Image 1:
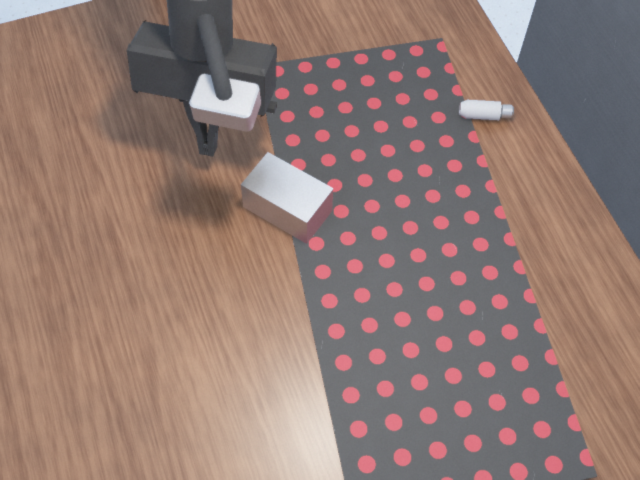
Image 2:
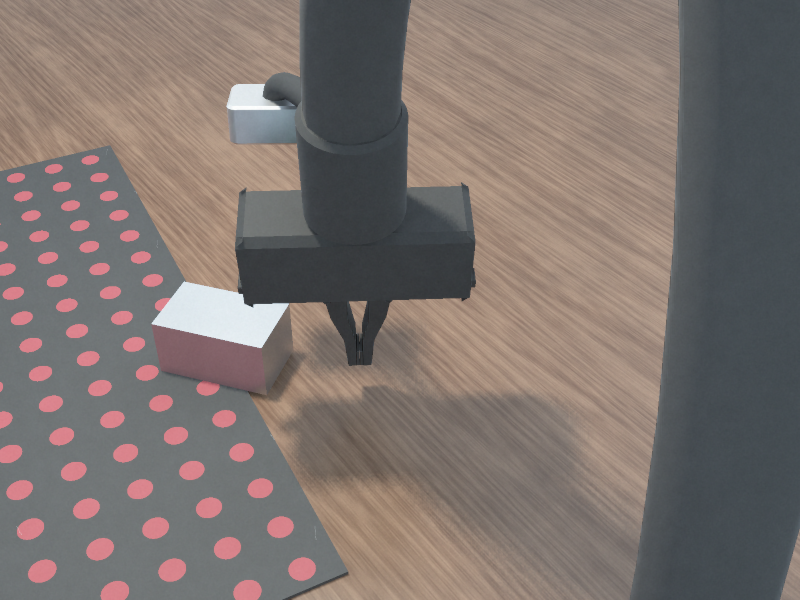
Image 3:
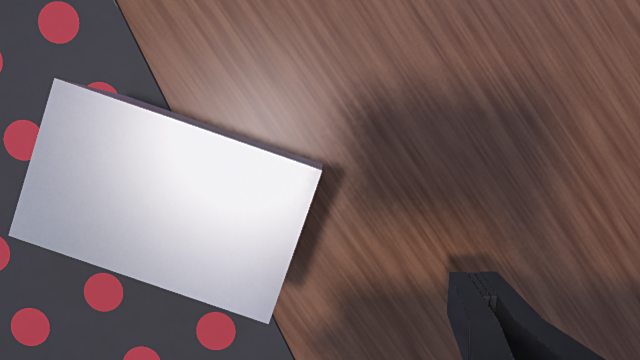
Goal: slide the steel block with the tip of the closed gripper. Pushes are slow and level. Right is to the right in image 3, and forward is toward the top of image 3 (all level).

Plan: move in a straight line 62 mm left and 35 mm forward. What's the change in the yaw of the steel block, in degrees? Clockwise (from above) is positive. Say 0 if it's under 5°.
-16

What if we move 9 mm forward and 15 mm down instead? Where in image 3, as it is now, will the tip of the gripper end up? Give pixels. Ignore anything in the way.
(457, 251)

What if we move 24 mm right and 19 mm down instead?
(523, 274)
